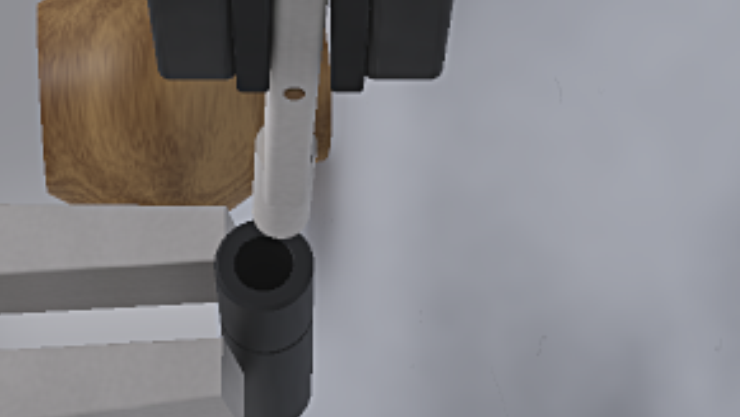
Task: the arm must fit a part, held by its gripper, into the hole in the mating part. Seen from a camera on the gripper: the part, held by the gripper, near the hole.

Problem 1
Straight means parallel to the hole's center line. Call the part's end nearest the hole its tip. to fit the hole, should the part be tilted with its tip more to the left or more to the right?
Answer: right

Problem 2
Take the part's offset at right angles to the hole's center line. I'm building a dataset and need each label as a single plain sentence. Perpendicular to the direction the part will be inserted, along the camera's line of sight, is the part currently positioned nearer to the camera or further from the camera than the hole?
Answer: It is positioned nearer to the camera.

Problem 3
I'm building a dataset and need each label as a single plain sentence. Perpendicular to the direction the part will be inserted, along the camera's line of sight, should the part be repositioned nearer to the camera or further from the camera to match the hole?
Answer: It should be repositioned further from the camera.

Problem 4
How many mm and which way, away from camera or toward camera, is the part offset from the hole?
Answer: 0.8 mm toward the camera.

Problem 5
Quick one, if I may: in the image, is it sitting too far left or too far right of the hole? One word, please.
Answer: right

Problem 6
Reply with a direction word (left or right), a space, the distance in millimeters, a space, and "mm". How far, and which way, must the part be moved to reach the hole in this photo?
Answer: left 1.5 mm

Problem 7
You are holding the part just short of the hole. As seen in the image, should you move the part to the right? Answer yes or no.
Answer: No
